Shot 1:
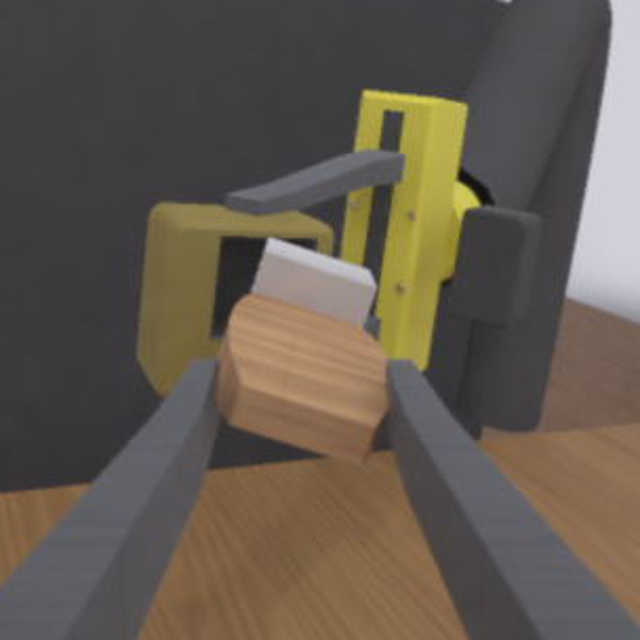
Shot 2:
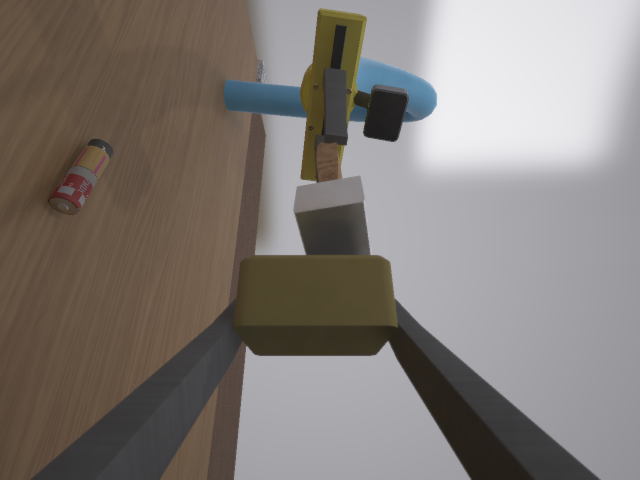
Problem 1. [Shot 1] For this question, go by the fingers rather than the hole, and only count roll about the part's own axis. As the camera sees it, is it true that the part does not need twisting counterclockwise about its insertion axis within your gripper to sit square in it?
No
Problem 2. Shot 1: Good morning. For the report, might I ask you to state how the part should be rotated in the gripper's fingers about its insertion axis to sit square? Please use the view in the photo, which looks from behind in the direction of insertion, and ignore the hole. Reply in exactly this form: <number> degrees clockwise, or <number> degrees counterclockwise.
18 degrees counterclockwise
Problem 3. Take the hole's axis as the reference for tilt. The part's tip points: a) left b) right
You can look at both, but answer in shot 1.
b
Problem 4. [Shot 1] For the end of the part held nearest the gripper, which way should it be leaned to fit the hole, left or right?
right
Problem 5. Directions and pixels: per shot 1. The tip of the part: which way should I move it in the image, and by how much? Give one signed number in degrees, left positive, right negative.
25°
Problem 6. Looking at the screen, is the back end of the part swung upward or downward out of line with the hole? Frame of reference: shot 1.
upward
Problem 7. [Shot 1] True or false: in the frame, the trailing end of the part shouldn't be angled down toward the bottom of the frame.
False
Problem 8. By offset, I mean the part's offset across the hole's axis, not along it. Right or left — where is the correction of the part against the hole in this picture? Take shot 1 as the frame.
Left
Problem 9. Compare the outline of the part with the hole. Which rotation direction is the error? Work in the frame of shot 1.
Clockwise
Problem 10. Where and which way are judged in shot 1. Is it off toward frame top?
Yes
